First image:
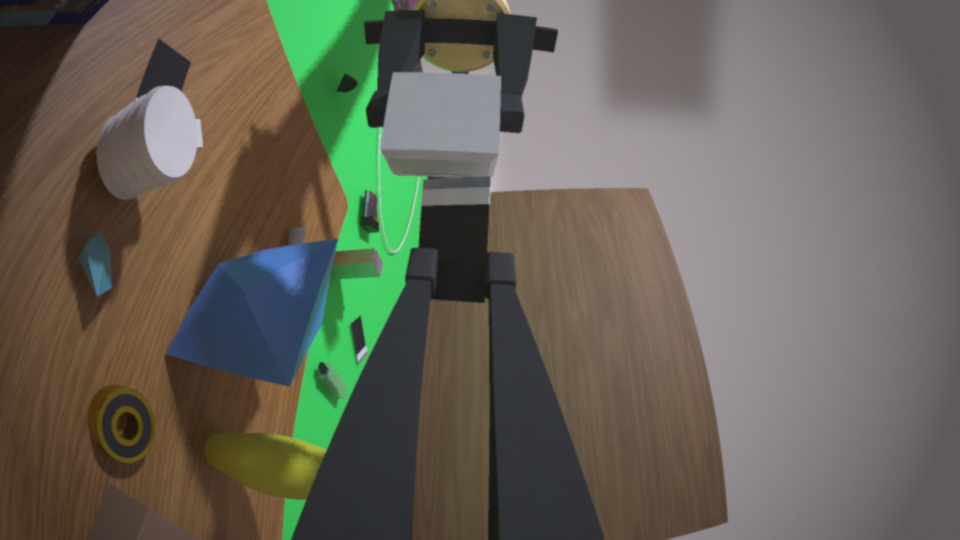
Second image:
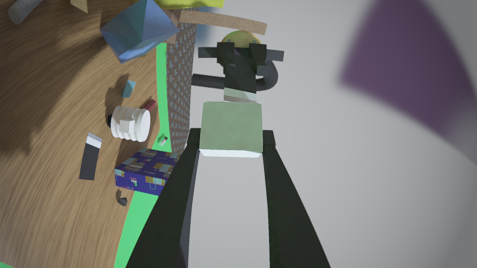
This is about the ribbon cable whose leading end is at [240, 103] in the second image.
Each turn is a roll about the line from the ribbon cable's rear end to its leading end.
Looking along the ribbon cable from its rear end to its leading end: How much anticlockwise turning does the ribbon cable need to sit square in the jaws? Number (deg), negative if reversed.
-19
